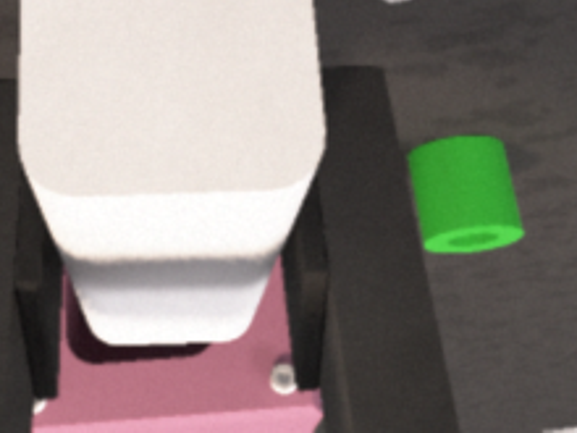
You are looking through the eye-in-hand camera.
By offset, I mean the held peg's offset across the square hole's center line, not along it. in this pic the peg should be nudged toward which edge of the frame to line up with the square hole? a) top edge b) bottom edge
a
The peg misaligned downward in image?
Yes
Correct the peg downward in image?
No
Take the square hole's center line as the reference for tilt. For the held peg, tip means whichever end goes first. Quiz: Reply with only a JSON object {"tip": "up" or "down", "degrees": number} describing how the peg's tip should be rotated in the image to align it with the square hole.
{"tip": "down", "degrees": 4}
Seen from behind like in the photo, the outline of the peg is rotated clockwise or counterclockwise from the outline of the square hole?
clockwise
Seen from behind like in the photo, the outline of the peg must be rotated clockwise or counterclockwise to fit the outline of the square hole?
counterclockwise
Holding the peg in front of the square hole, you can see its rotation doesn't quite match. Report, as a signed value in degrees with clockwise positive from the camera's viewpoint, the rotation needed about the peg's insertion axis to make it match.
-2 degrees
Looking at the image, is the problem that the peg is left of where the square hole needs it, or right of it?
It's right of it.
